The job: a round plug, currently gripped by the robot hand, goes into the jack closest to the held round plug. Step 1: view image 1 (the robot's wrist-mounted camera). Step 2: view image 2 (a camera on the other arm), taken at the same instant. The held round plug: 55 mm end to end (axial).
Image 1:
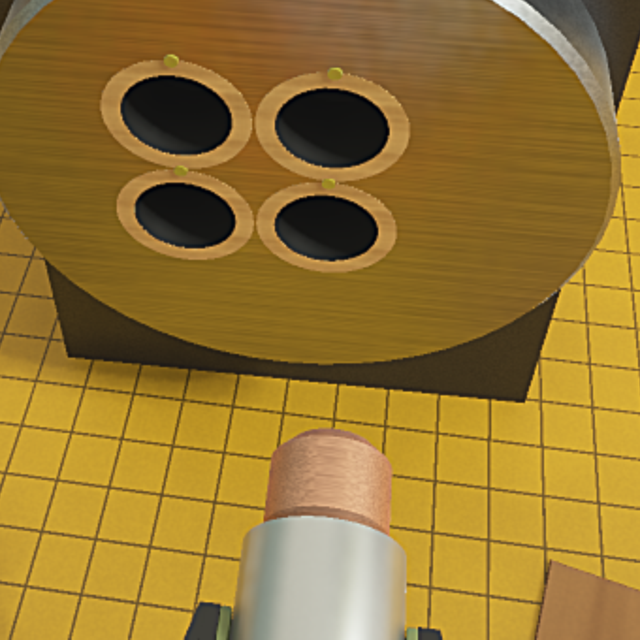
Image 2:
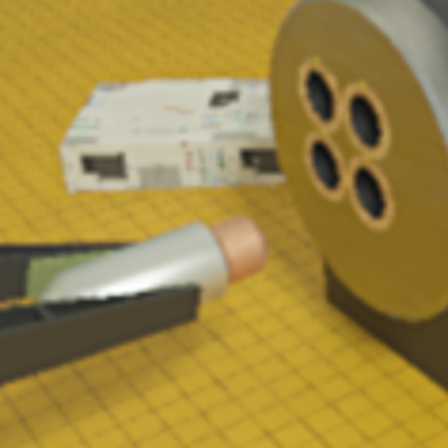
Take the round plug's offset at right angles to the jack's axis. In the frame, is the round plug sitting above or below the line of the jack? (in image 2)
Below

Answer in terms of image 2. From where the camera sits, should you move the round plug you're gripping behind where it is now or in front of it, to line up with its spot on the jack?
Behind

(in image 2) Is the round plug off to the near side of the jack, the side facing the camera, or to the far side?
near

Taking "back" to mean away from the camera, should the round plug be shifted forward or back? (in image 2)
back
